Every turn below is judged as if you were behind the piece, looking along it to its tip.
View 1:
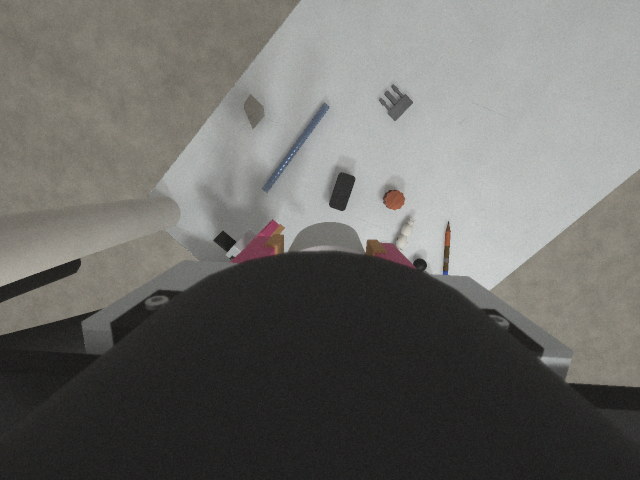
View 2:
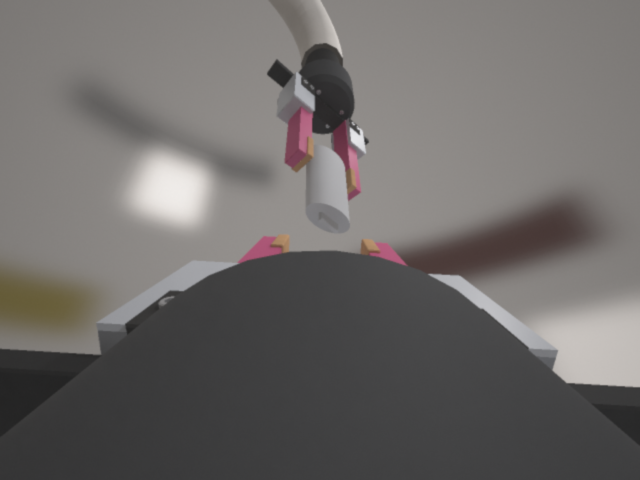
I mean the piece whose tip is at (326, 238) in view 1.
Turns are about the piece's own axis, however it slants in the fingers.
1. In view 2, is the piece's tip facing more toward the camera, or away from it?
toward
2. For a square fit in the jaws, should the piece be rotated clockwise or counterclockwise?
clockwise
